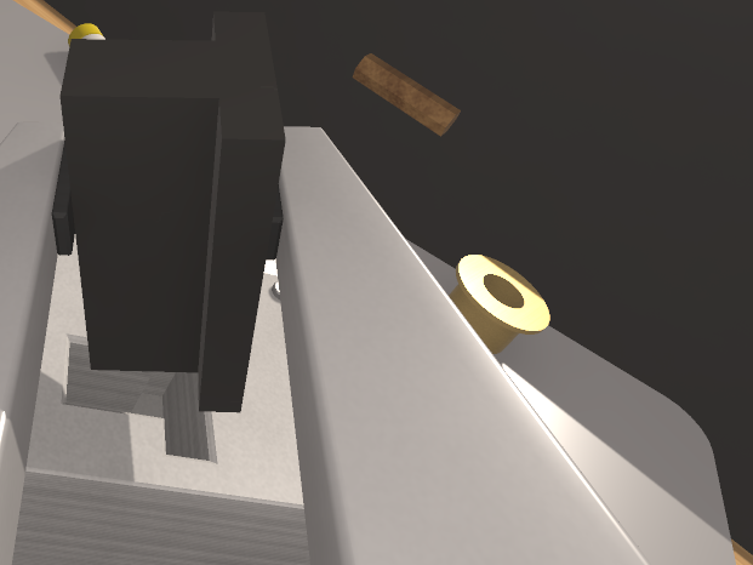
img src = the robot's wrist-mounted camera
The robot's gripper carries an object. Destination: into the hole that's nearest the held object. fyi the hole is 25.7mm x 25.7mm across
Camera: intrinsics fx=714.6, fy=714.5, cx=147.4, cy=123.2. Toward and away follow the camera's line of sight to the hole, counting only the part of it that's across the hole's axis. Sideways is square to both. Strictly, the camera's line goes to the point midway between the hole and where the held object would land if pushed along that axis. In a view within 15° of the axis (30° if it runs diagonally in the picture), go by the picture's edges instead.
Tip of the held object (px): [164, 341]
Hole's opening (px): [138, 379]
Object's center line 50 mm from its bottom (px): [168, 123]
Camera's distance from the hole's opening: 13.8 cm
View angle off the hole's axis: 39°
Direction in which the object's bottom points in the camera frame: [0.01, 0.75, 0.66]
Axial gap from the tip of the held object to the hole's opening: 12 mm
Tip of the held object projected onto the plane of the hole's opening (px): [142, 382]
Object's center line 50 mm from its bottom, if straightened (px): [287, 114]
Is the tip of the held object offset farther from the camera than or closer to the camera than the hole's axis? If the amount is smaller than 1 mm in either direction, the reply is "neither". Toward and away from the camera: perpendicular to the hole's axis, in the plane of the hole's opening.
neither
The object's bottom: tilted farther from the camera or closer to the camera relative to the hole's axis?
Farther
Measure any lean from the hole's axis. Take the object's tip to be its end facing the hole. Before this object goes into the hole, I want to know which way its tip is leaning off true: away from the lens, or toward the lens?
Away from the lens
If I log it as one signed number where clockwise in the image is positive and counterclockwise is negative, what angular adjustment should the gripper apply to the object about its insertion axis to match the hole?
-3°
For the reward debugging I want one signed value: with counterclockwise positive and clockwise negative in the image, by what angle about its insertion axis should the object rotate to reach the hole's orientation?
3°
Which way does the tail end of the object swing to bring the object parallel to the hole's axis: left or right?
Right
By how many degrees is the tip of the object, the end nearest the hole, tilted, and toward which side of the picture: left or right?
14° to the right
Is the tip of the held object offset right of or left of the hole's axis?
Right
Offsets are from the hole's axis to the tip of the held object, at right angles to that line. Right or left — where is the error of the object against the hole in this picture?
Right
